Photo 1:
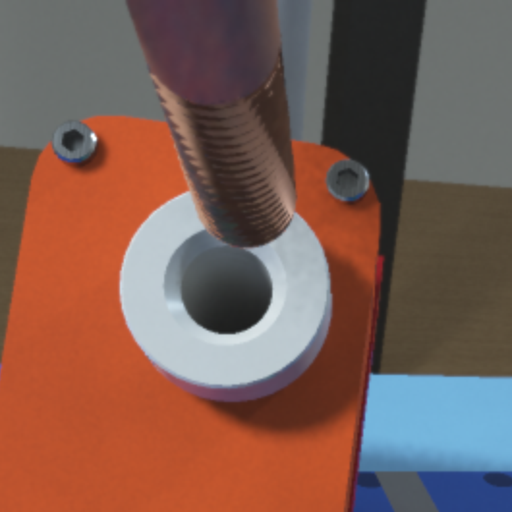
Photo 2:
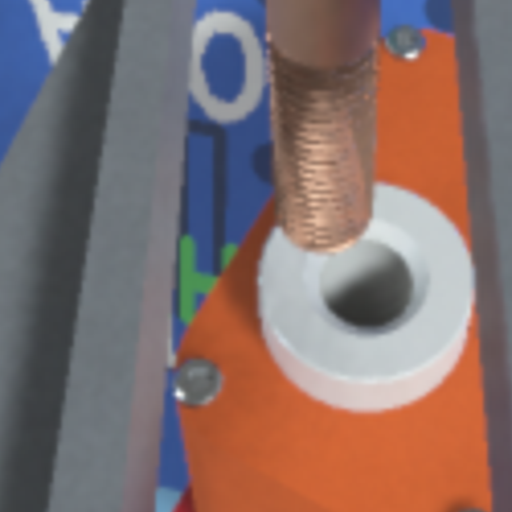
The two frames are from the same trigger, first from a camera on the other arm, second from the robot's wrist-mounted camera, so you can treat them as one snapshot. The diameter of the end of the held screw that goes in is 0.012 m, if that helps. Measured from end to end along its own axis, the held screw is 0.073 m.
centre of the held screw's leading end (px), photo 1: (246, 201)
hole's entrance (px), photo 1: (225, 285)
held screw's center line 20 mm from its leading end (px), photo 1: (230, 125)
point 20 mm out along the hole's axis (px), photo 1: (206, 231)
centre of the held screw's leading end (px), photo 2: (323, 211)
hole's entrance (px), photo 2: (366, 275)
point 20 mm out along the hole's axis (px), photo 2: (370, 195)
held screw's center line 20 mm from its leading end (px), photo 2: (323, 115)
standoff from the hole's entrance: 20 mm
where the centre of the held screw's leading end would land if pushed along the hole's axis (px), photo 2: (323, 289)
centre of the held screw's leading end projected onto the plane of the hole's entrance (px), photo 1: (260, 258)
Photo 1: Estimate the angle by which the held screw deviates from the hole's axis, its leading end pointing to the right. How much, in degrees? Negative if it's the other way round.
-0.3
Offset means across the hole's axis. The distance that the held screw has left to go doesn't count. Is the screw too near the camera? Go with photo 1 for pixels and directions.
No
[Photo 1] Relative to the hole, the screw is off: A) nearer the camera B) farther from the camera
B
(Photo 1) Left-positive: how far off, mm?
-6 mm
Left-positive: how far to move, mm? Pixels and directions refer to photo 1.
6 mm
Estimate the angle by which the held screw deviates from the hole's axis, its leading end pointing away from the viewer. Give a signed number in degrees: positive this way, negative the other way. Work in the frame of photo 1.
+0.9
